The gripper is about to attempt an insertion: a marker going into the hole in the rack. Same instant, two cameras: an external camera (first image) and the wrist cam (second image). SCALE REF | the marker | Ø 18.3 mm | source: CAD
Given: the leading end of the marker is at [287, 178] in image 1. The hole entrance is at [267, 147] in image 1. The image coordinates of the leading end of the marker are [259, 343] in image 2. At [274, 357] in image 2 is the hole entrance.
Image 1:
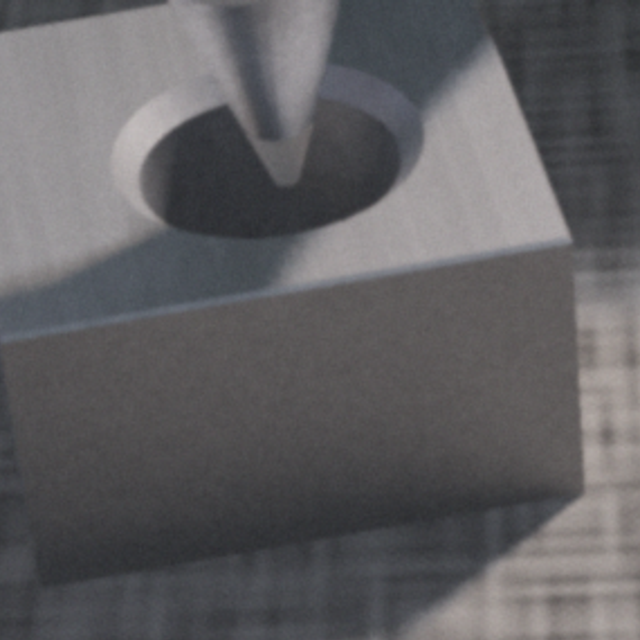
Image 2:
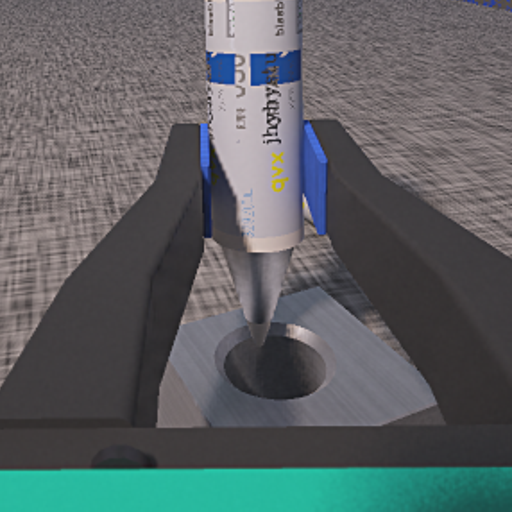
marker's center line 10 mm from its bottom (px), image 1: [270, 73]
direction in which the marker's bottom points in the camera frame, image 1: [0.16, 0.69, 0.70]
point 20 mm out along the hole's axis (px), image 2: [273, 266]
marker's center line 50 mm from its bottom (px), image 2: [254, 102]
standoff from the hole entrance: 0.2 mm
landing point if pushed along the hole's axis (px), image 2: [259, 344]
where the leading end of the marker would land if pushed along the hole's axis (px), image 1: [287, 181]

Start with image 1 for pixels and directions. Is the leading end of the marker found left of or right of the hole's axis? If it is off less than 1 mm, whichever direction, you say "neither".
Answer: right

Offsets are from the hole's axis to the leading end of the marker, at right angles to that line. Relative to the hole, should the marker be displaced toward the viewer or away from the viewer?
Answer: Away from the viewer

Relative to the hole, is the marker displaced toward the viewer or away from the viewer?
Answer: Toward the viewer

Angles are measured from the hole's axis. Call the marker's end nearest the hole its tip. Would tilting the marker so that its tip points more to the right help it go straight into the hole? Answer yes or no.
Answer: no

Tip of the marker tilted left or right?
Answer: Right

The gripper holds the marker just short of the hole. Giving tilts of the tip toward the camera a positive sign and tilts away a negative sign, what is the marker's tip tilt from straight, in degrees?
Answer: -6°

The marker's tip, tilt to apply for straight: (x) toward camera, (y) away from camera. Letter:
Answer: x
